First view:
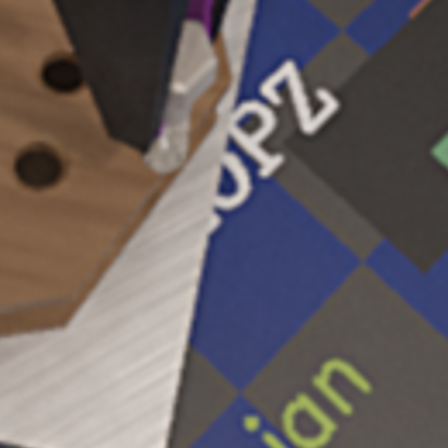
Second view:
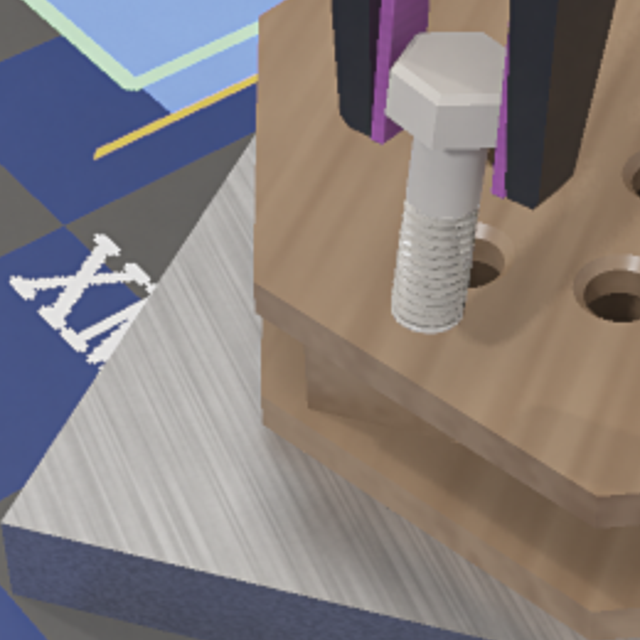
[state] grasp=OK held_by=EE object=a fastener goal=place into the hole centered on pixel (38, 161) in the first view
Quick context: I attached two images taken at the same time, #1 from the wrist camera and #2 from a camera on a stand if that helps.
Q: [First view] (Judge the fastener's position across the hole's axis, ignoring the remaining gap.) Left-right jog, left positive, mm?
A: 21 mm
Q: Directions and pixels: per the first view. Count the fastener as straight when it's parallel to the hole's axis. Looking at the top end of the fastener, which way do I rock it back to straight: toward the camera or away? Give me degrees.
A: Toward the camera, 5.5°
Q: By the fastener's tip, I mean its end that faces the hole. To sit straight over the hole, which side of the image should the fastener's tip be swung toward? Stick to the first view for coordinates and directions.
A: Left
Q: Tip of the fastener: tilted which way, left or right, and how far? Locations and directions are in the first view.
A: 5.6° to the right
